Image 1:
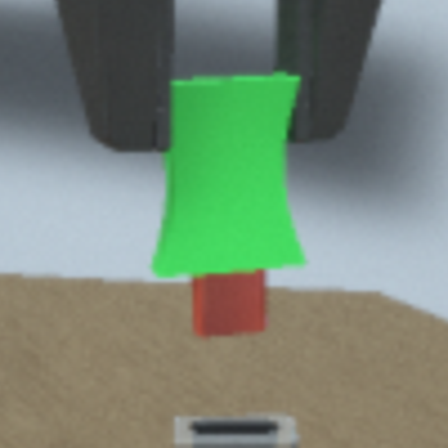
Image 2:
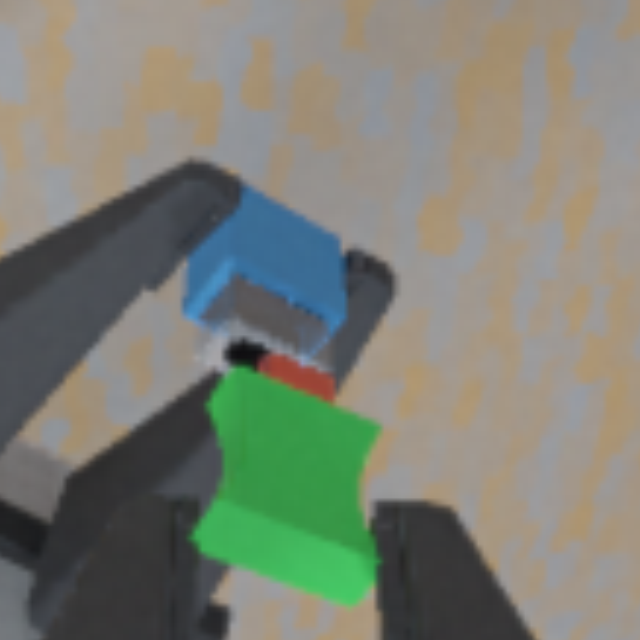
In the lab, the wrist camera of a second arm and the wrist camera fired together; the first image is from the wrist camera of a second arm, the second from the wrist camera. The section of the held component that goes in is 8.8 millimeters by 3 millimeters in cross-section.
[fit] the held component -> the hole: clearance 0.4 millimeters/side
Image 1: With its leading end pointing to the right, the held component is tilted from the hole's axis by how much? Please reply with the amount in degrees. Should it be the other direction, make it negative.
+3
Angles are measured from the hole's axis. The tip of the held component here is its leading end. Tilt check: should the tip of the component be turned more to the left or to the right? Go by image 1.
left
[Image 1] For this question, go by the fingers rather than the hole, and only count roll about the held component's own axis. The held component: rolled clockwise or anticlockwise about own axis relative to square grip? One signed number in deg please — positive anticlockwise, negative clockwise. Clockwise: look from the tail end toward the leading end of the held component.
-24
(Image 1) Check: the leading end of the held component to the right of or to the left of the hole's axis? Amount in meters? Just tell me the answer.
0.0006 m left
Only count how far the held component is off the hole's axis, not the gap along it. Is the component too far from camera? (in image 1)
Yes
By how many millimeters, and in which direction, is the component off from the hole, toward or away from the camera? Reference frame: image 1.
7.0 mm away from the camera
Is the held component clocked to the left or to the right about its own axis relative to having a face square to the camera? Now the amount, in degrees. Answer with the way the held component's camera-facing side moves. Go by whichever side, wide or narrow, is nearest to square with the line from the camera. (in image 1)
Unclear from this view: somewhere between 2° right and 30° right. I'd look again from closer, or from another side.
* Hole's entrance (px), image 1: (234, 426)
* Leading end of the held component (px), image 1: (231, 331)
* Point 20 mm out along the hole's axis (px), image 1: (236, 253)
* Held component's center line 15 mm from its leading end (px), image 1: (225, 204)
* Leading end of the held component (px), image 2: (297, 373)
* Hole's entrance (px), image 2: (263, 365)
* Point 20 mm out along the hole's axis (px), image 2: (262, 479)
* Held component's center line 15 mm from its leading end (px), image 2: (293, 460)
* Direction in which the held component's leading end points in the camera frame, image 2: [0.06, -0.36, 0.93]
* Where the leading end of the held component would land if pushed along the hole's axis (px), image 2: (296, 324)
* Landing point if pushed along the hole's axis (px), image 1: (230, 405)
